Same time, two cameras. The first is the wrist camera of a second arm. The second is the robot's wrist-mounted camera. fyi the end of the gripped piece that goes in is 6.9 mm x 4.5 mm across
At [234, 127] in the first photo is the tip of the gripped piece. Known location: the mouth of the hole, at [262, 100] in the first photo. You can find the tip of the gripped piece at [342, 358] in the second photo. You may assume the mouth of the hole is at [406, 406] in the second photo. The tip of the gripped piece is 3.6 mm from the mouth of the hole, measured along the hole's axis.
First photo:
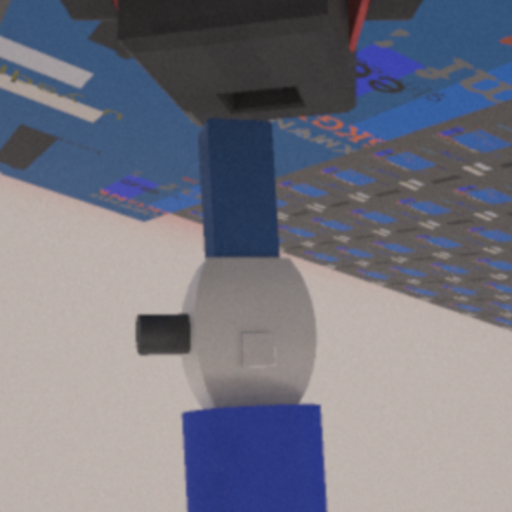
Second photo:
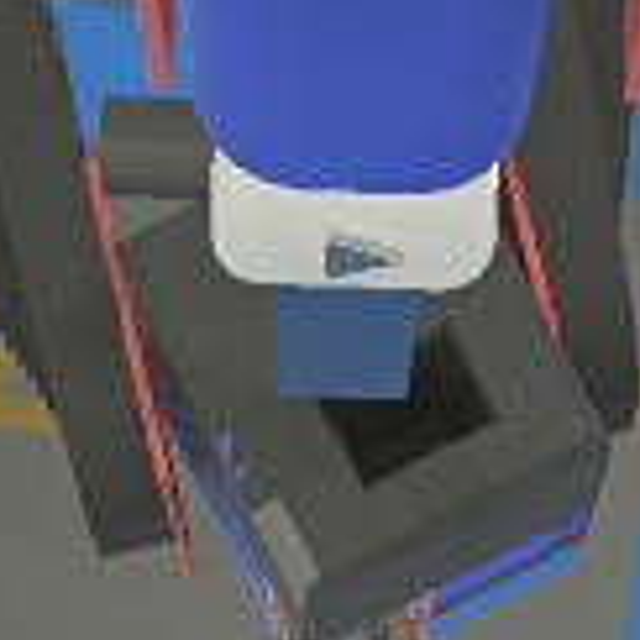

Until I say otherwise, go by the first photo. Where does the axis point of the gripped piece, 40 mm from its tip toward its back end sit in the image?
[256, 509]

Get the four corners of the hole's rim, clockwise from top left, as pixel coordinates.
[220, 95], [294, 87], [303, 106], [233, 112]

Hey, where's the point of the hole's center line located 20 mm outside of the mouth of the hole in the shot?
[263, 287]

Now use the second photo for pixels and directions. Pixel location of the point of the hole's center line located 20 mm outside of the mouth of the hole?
[412, 265]

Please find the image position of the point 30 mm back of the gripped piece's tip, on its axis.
[361, 56]

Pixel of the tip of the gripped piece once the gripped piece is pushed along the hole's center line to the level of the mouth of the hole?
[342, 381]

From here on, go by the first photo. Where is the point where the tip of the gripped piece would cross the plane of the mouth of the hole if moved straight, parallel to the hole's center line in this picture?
[233, 93]

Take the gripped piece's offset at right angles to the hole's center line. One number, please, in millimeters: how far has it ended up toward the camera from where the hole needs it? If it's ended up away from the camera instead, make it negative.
+2 mm

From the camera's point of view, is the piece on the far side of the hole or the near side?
The near side

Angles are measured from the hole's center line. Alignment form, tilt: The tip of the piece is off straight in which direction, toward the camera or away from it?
The tip is off straight by 3° away from the camera.

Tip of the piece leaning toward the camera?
No

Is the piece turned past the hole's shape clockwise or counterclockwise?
clockwise

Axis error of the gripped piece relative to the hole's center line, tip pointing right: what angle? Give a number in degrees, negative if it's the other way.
-3

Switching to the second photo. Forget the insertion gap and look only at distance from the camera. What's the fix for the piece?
Move it toward the camera.

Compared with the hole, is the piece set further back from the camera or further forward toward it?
Further back
